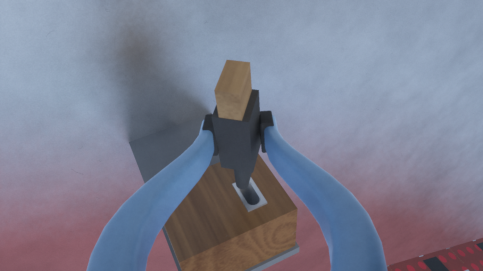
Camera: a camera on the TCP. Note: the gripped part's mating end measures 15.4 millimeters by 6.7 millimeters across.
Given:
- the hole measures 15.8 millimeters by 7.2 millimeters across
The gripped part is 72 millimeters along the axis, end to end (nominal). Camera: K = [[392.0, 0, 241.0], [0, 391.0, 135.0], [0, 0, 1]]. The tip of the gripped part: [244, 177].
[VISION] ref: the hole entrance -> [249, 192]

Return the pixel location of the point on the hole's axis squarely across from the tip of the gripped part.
[248, 182]
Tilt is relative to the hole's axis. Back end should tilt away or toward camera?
away
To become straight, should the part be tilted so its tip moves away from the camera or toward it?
It should be tilted so its tip moves toward the camera.
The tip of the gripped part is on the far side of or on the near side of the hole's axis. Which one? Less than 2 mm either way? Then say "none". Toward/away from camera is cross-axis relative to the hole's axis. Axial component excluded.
far side
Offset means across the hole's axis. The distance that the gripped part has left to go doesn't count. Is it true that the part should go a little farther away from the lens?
No
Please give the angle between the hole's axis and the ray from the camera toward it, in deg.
37
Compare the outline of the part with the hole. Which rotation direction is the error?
Clockwise
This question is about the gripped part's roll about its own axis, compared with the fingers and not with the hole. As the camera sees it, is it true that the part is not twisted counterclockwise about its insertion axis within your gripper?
Yes
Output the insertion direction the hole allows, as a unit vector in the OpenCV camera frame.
[0.07, 0.71, 0.70]
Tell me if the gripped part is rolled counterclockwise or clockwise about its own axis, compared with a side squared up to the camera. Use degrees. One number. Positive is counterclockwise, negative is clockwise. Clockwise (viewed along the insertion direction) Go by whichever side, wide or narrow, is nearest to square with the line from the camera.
-19
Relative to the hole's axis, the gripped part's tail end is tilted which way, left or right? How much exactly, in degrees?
1 degree left
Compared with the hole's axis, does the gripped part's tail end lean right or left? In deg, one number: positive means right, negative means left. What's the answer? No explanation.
-1
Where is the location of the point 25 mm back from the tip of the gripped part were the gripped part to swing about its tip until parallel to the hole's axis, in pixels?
[241, 144]
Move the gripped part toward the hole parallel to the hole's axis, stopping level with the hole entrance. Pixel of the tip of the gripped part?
[245, 187]
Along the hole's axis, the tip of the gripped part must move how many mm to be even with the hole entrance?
9 mm
